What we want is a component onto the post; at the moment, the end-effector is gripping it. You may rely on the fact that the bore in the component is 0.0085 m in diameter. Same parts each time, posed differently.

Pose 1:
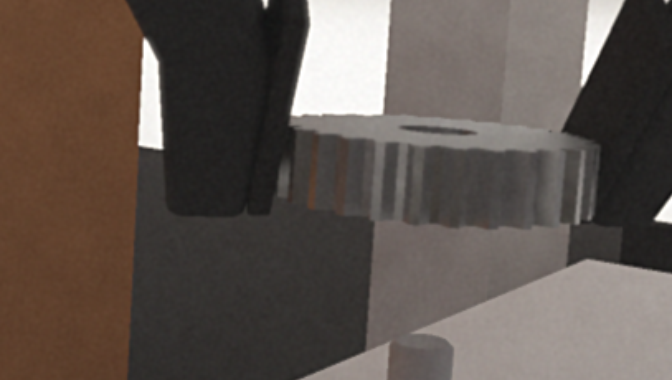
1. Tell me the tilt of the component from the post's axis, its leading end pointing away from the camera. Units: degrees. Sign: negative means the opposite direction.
0.0
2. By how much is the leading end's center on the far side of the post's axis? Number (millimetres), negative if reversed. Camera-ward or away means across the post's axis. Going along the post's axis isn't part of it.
0.0
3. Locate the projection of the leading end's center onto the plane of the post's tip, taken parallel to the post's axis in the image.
[421, 341]
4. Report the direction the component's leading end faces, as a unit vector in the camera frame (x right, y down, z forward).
[-0.07, 0.99, 0.09]

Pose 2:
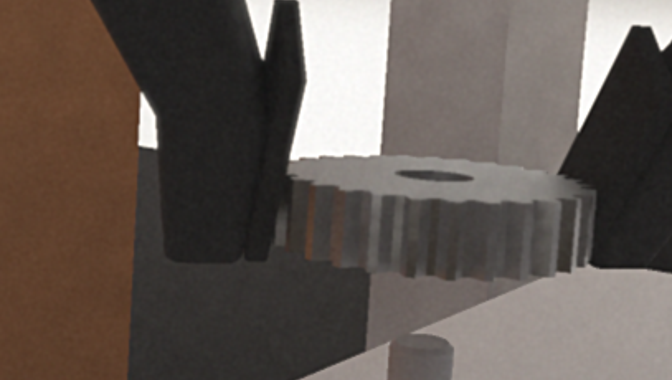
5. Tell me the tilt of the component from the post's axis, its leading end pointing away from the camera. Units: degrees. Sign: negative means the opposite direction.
0.0
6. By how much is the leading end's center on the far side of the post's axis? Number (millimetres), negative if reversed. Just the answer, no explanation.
0.0
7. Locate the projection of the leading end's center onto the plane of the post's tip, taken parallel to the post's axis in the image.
[422, 341]
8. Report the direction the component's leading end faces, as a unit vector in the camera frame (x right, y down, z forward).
[-0.07, 0.99, 0.09]
